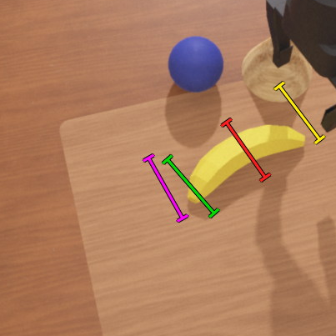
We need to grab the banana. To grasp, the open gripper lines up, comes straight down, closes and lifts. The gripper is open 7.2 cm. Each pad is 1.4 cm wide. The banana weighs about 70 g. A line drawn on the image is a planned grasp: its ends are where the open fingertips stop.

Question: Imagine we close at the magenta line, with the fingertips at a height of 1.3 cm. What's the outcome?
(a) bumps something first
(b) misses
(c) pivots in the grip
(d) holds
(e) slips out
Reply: b
